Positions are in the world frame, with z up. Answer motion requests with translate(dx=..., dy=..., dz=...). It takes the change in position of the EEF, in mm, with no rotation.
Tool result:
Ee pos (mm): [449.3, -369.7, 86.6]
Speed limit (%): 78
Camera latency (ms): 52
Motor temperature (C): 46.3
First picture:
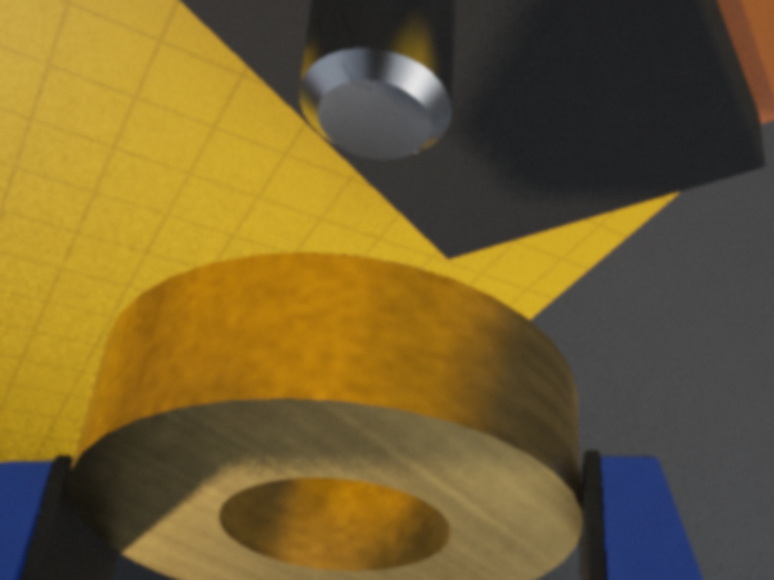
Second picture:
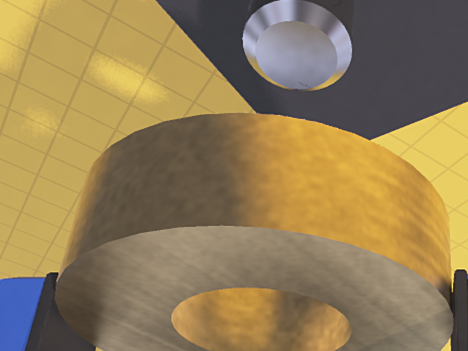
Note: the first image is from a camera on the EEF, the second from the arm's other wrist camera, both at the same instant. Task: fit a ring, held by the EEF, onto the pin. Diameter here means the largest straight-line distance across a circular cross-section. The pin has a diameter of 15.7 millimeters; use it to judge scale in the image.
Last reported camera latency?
52 ms
